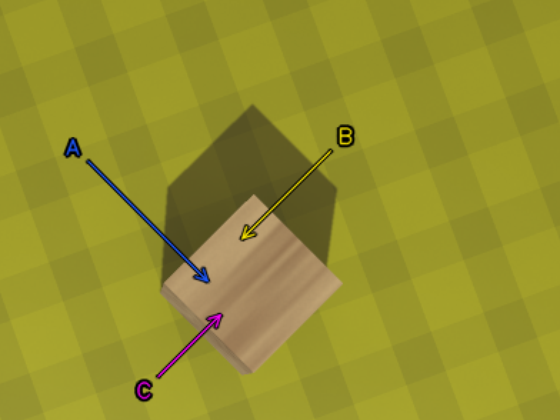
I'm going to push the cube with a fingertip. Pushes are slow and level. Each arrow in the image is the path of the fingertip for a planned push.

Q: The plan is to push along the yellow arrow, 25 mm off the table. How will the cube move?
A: It slides, and turns counterclockwise by about 35° (seen from above).
